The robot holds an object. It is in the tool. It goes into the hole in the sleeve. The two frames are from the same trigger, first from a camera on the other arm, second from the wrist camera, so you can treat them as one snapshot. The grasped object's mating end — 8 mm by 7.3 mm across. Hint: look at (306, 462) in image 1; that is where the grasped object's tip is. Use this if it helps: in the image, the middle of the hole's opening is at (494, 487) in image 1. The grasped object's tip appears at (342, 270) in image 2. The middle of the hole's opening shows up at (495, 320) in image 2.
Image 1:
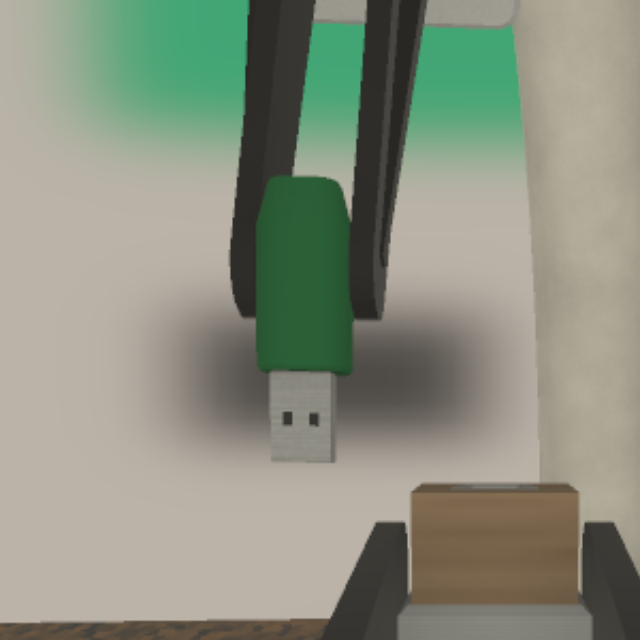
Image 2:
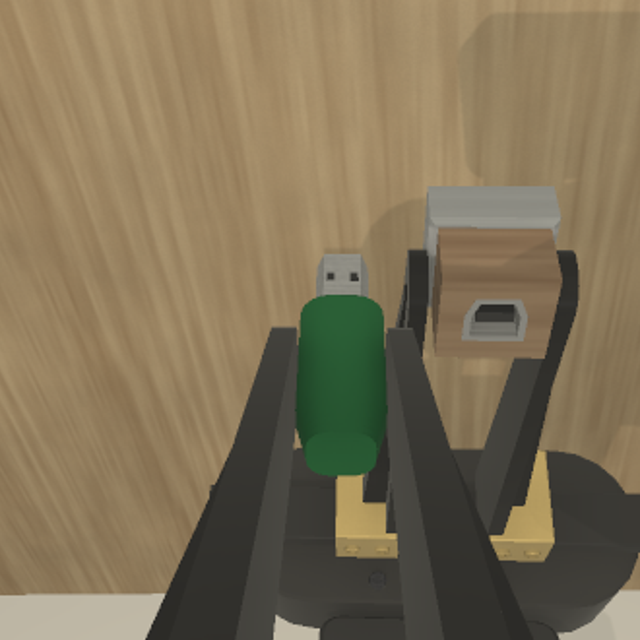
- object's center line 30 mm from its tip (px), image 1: (306, 236)
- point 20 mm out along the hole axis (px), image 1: (494, 321)
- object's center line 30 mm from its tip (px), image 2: (341, 415)
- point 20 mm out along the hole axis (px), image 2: (507, 412)
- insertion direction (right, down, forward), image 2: [0.04, -0.73, 0.68]
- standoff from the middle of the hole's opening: 2.6 mm
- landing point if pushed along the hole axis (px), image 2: (342, 259)
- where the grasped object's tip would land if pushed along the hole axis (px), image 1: (306, 481)
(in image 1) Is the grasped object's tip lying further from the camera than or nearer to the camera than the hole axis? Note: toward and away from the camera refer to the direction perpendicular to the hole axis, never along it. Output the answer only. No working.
further
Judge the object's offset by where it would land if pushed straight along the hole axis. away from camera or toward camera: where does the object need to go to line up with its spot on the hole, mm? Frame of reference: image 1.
toward camera, 15.8 mm
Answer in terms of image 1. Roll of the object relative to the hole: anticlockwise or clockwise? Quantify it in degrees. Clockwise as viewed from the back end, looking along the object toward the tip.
clockwise, 1°
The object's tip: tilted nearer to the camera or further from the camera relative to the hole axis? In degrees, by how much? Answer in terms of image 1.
nearer, 2°
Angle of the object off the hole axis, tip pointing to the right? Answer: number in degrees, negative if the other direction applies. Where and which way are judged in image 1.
-1
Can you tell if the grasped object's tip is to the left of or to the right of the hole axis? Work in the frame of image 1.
left
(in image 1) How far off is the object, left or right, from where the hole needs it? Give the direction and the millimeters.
24.3 mm left
